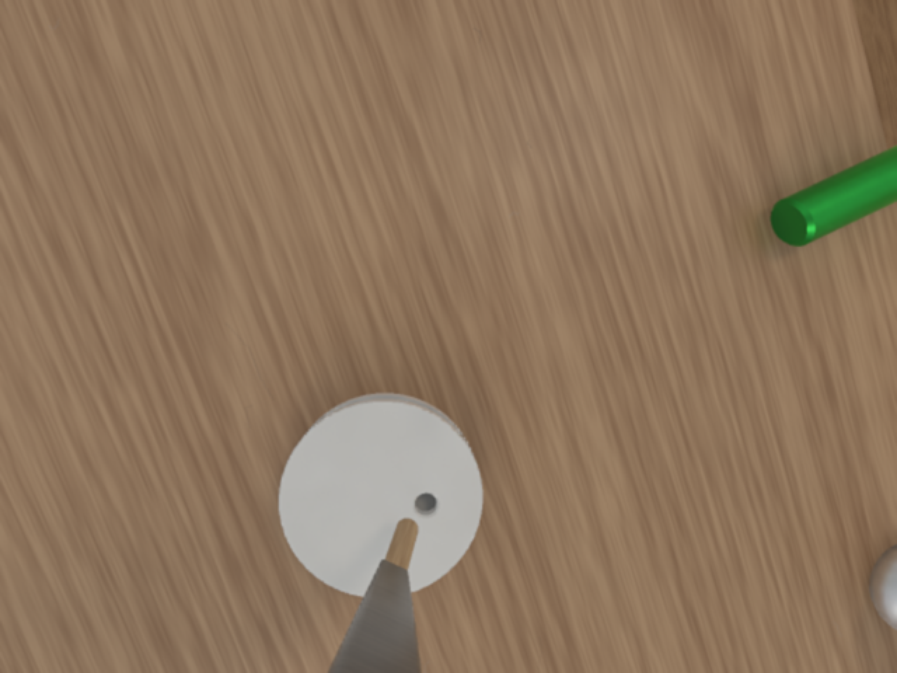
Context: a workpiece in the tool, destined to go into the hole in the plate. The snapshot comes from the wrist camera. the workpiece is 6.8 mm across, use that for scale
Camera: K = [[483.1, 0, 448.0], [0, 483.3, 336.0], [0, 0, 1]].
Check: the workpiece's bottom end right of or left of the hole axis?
Left

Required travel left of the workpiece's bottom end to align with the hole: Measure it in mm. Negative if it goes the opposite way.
-6.1

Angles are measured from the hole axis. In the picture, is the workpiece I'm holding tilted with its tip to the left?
No

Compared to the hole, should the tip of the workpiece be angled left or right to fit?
Left.

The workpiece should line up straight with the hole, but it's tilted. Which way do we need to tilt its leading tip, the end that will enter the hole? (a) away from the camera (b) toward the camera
a

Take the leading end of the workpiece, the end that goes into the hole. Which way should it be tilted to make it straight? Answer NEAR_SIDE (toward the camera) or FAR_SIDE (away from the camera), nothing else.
FAR_SIDE

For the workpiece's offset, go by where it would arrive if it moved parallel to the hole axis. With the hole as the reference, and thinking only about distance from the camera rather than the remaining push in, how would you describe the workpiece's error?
Further from the camera than the target

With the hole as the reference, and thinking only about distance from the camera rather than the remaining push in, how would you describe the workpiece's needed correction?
Closer to the camera

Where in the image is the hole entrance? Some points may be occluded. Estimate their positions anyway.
(426, 505)

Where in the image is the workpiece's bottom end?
(407, 528)

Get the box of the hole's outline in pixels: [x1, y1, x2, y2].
[414, 493, 437, 516]

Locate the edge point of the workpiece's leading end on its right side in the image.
(418, 528)

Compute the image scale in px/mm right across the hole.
3.0

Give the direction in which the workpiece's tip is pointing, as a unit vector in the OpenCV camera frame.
[0.09, -0.17, 0.98]

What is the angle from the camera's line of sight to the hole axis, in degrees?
23°

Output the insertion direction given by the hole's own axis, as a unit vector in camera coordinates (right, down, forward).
[-0.08, -0.07, 0.99]

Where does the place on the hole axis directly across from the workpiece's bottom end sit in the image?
(427, 524)

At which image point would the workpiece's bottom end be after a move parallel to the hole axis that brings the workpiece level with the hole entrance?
(407, 508)
